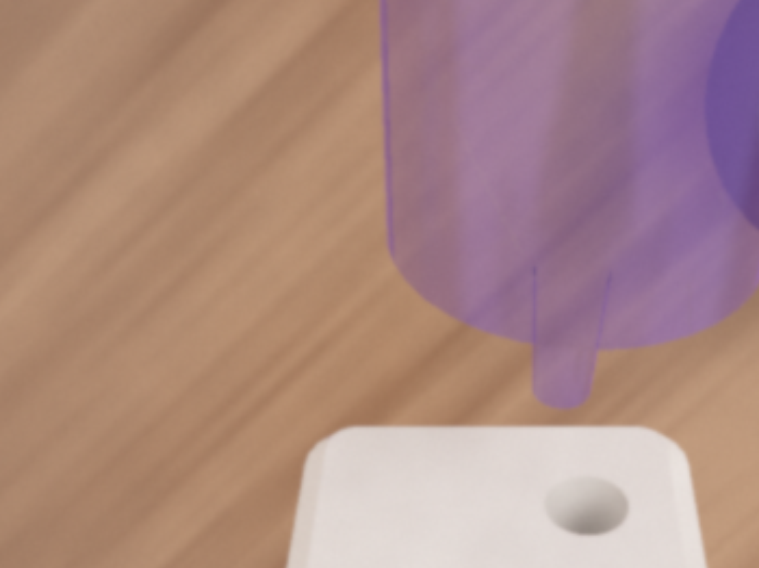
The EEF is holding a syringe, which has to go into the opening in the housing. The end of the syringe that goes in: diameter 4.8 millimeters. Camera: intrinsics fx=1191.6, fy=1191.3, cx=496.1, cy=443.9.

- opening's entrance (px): (586, 505)
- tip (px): (561, 389)
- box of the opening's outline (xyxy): [544, 476, 629, 535]
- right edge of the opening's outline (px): (629, 507)
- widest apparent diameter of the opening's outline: 85 px
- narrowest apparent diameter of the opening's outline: 60 px
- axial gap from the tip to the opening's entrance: 0.80 cm
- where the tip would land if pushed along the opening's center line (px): (557, 476)
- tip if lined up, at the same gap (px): (592, 417)
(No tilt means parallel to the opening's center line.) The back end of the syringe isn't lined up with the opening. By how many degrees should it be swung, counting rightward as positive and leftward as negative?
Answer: -2°
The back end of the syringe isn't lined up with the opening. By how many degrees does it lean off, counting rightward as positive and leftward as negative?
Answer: +2°
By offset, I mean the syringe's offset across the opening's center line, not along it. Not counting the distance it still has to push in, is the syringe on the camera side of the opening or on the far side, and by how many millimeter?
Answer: On the far side, 2.6 mm.
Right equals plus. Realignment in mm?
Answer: 2.2 mm
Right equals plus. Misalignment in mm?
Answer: -2.2 mm
